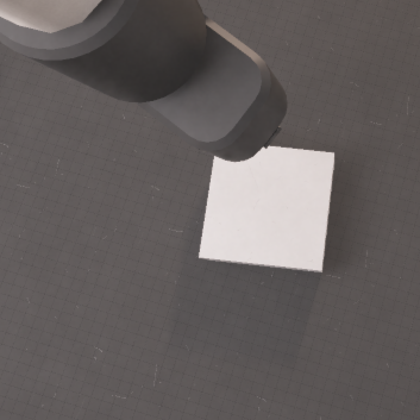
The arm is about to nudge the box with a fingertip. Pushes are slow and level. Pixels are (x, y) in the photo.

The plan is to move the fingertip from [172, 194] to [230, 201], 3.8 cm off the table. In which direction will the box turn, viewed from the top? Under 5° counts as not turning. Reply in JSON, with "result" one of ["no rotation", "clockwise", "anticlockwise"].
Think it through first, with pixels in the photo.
In the photo, it goes mostly right.
The center of mass is at [270, 207].
The push's line passes through the center of mass.
Pushing right, through the center of mass, slides it with almost no turn.
Answer: {"result": "no rotation"}
